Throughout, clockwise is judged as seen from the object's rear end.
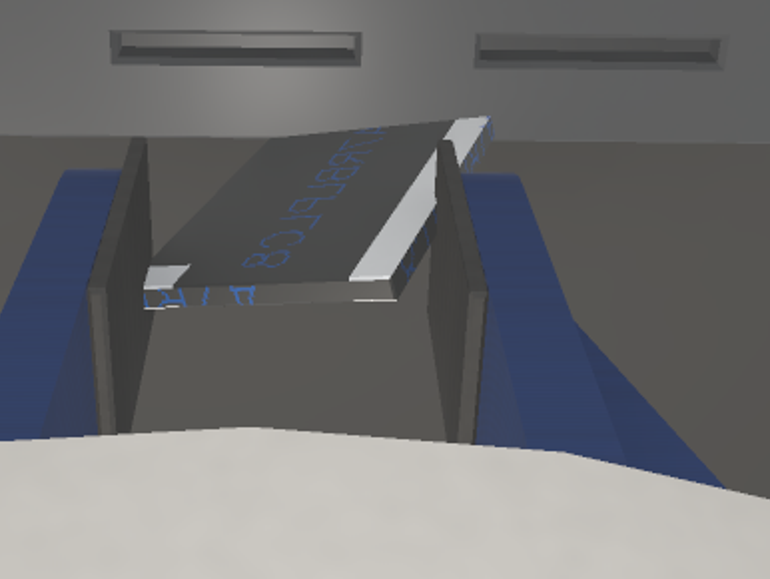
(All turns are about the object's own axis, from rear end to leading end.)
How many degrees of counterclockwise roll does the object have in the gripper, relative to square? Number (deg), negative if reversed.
15.6
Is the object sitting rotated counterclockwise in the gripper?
yes
